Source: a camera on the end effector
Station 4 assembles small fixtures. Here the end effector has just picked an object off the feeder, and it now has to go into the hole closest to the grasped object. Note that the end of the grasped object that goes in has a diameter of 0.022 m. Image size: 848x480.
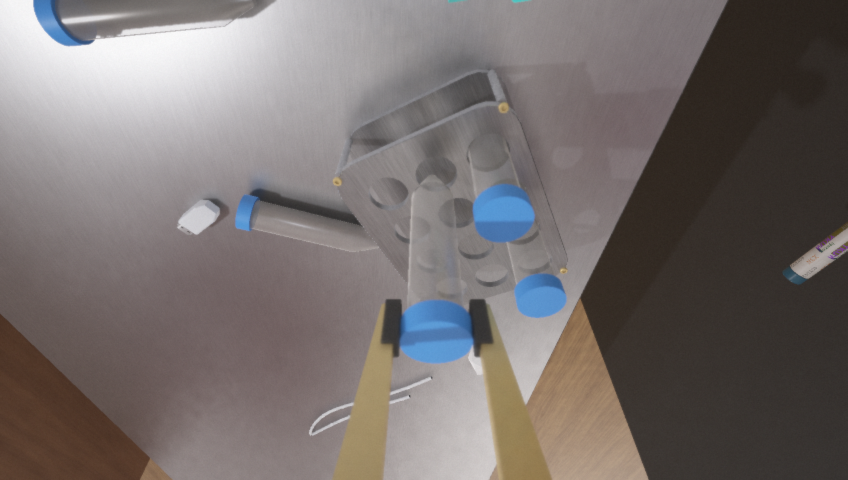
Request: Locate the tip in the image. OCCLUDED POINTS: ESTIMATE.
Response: (431, 178)
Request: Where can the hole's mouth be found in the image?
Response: (436, 174)
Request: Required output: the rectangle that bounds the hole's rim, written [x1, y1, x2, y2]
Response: [415, 156, 457, 191]
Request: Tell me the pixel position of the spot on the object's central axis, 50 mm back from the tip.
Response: (433, 237)
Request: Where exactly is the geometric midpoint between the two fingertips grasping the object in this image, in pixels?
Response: (435, 306)
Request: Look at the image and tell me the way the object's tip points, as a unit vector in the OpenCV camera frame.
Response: [0.00, -0.67, 0.75]
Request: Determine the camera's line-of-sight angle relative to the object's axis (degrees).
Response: 33 degrees
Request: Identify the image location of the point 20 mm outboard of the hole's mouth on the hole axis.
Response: (437, 194)
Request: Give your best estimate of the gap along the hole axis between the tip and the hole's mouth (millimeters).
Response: 8.2 mm
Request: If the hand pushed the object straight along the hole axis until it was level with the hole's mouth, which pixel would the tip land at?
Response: (431, 170)
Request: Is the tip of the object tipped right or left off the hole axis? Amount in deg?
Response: 0 degrees
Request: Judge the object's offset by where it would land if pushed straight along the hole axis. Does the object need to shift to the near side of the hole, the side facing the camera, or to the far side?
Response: far
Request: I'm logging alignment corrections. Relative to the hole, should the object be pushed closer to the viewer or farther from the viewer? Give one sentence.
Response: It should be pushed farther from the viewer.
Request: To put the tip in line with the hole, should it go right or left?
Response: right
